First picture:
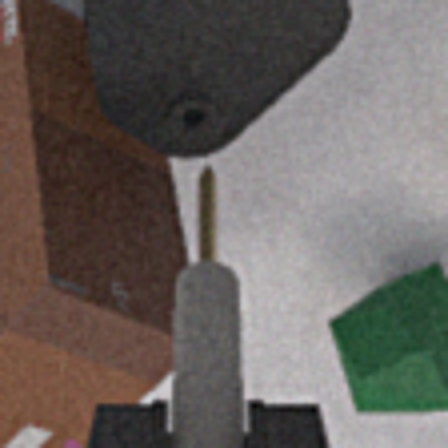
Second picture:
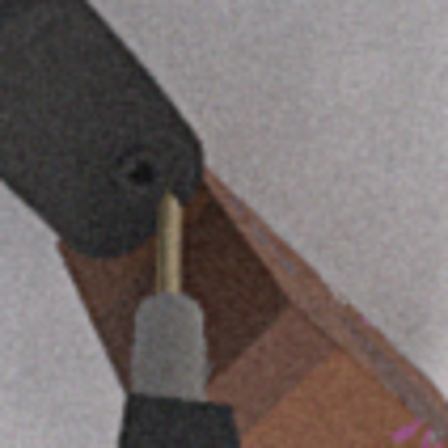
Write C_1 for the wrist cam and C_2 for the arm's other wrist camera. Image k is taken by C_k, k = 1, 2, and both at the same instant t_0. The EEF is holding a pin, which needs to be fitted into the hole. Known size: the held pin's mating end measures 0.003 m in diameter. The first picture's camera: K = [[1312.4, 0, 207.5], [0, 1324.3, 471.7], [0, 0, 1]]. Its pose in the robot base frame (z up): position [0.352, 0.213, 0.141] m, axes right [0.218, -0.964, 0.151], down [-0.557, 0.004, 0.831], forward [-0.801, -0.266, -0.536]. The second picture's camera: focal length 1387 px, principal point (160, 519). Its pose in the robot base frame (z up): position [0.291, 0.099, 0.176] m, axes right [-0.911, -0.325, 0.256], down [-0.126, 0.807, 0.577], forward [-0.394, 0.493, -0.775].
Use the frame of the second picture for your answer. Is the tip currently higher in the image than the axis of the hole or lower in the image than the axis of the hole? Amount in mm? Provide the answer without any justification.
0.9 mm higher

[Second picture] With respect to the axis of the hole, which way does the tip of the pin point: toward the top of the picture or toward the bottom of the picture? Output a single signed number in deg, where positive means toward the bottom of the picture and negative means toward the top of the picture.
-7
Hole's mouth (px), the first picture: (193, 120)
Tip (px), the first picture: (208, 164)
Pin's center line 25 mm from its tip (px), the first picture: (208, 258)
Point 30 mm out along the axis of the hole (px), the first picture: (223, 266)
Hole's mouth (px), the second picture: (144, 176)
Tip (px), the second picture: (168, 192)
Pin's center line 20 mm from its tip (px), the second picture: (168, 269)
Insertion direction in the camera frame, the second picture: [-0.26, -0.58, 0.78]
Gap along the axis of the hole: 8.5 mm
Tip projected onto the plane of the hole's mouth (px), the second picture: (153, 169)
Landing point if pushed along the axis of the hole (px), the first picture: (199, 126)

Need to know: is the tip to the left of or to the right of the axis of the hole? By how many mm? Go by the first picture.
0.9 mm right

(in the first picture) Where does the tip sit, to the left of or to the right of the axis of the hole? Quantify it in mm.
0.9 mm right
